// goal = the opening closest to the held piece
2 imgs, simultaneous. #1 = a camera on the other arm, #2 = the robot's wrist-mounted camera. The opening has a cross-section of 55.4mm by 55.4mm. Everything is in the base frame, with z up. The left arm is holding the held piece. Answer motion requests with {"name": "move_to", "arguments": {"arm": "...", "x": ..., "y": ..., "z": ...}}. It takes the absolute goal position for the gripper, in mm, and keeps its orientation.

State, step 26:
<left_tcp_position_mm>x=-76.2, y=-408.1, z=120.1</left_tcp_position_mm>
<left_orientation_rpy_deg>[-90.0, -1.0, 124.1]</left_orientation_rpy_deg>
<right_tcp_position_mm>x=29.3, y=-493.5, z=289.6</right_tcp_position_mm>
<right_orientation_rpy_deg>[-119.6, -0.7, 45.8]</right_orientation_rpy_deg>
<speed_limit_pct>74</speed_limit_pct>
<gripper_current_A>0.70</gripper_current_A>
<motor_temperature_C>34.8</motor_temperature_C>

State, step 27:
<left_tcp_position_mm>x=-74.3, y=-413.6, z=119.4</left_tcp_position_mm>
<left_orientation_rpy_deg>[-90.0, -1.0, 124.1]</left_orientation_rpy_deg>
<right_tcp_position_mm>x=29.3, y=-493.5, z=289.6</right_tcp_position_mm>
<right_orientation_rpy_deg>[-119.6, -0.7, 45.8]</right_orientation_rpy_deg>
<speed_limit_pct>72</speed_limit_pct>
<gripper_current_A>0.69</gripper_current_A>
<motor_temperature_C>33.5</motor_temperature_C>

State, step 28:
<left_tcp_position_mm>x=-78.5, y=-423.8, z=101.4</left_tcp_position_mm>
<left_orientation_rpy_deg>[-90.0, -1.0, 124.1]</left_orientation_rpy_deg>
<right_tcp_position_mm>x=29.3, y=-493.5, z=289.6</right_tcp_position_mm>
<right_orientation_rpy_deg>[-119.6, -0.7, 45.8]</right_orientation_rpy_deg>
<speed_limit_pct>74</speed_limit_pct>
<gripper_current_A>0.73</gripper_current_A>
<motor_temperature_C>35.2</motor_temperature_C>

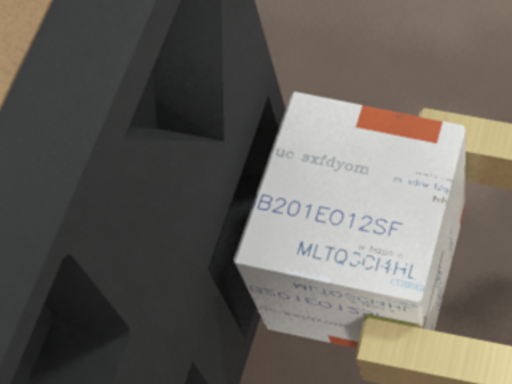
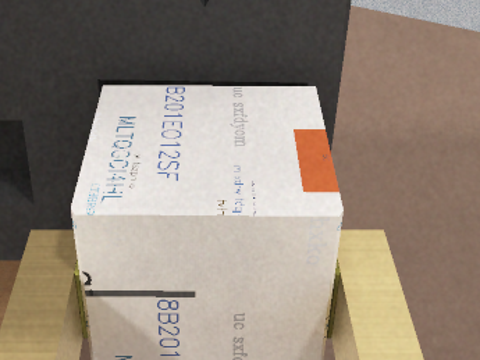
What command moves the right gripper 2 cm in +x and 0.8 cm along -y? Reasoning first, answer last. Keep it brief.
Now at x=29.3, y=-493.5, z=289.6
Move by x=20.0, y=-8.0, z=0.0
x: 29.3 + 20.0 = 49.3
y: -493.5 - 8.0 = -501.5
z: 289.6 + 0.0 = 289.6
Answer: {"name": "move_to", "arguments": {"arm": "right", "x": 49.3, "y": -501.5, "z": 289.6}}
